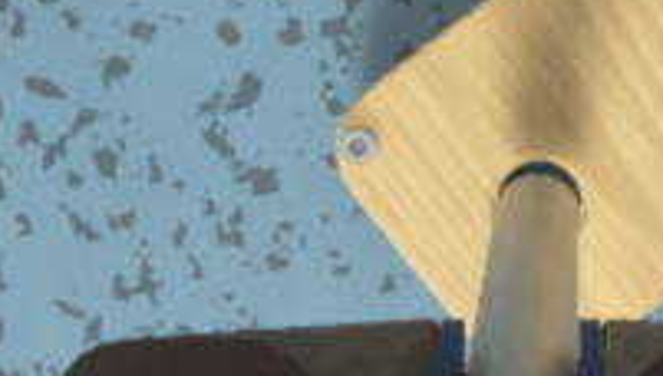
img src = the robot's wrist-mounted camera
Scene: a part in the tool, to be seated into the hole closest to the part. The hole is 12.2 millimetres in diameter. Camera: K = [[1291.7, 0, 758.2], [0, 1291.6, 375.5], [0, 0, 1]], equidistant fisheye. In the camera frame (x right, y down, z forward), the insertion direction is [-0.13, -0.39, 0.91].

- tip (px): [537, 215]
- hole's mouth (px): [539, 203]
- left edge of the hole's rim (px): [496, 205]
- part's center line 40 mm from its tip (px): [525, 345]
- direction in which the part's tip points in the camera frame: [-0.12, -0.46, 0.88]
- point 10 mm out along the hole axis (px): [536, 222]
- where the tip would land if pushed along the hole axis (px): [539, 197]
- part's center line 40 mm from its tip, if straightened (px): [525, 315]
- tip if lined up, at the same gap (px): [536, 221]
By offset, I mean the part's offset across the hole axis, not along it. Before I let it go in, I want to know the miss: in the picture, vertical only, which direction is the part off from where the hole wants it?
Up
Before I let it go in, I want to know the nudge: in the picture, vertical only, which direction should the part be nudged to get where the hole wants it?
Down
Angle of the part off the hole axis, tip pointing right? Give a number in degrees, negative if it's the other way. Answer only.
0
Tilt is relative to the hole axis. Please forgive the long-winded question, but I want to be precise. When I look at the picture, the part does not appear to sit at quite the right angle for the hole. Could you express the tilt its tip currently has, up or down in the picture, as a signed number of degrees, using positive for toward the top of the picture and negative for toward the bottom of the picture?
+5°
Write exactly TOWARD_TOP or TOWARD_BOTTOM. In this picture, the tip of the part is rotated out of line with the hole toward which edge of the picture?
TOWARD_TOP
